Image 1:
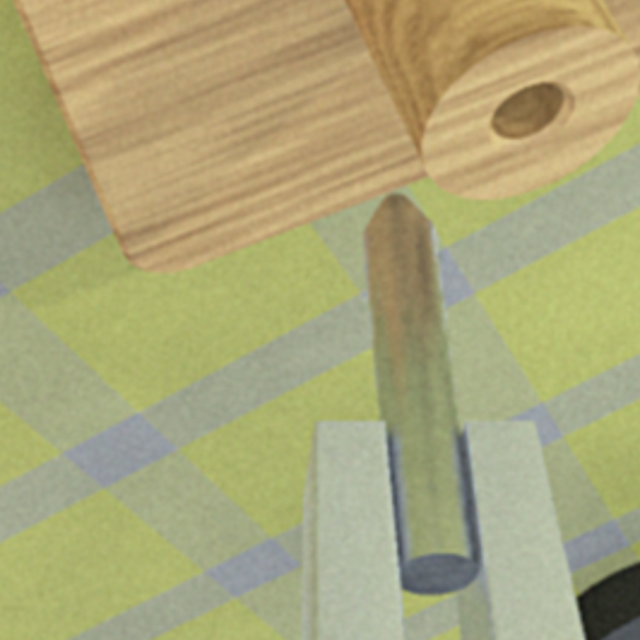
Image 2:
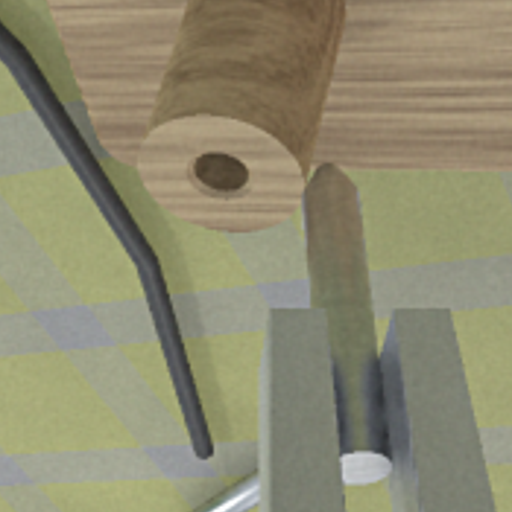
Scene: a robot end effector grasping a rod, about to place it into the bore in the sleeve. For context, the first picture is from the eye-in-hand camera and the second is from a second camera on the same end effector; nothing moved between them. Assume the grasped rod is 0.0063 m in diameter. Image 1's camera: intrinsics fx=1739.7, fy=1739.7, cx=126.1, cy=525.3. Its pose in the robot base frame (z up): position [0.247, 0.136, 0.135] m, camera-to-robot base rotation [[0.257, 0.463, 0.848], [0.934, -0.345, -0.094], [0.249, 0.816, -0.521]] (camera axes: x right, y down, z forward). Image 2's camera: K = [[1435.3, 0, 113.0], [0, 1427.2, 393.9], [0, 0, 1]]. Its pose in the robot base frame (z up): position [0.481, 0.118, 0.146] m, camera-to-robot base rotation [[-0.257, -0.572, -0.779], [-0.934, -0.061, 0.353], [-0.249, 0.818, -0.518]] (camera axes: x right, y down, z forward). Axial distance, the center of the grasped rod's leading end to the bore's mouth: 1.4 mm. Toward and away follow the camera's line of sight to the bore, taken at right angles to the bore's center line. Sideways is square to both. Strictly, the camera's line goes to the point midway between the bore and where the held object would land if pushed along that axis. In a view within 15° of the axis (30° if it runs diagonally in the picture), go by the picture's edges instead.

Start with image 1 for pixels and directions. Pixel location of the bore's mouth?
(530, 117)
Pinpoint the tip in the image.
(394, 203)
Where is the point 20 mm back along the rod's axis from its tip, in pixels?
(415, 388)
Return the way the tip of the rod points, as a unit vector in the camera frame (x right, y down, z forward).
[0.00, -0.84, 0.54]
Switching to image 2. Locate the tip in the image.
(327, 170)
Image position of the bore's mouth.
(219, 176)
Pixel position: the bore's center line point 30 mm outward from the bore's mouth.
(158, 391)
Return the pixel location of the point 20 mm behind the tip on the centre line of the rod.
(343, 319)
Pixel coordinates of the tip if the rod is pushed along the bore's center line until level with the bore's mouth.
(329, 161)
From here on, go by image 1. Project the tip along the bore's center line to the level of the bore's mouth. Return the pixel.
(389, 192)
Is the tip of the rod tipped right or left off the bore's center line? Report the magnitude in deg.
right, 13°
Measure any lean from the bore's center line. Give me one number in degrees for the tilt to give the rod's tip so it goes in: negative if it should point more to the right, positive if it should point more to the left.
+13°
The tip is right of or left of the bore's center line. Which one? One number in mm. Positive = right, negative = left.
-13.2
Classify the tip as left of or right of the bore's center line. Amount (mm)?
left, 13.2 mm
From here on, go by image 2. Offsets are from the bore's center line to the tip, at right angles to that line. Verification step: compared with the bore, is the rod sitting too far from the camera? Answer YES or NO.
NO
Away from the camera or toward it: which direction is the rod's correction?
Away from the camera.
